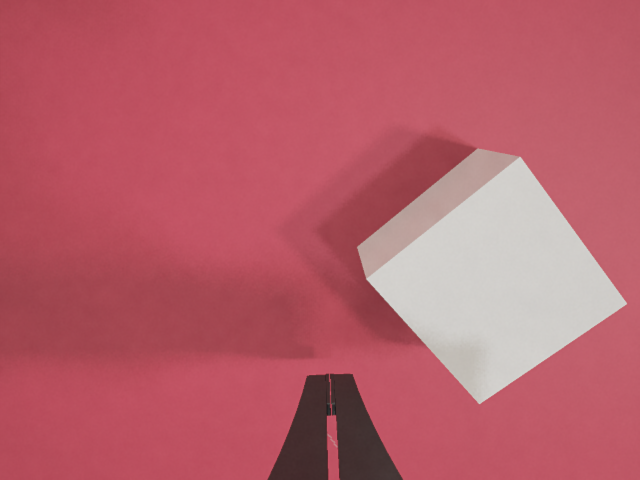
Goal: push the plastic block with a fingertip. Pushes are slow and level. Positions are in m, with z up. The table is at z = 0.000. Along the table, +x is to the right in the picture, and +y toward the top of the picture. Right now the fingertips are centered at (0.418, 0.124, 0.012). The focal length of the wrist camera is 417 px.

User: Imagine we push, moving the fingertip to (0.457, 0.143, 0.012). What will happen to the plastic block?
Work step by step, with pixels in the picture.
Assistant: The push goes from (329, 378) to (453, 326).
In the picture, it goes mostly right.
The center of mass is at (478, 272).
The push's line passes below the center of mass.
Pushing right, below the center of mass, turns it counterclockwise.
Answer: It slides, and turns counterclockwise by about 20° (seen from above).

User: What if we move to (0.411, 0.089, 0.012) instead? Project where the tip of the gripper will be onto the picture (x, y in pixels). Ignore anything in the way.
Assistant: (309, 467)

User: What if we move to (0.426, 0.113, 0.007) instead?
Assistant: (352, 399)
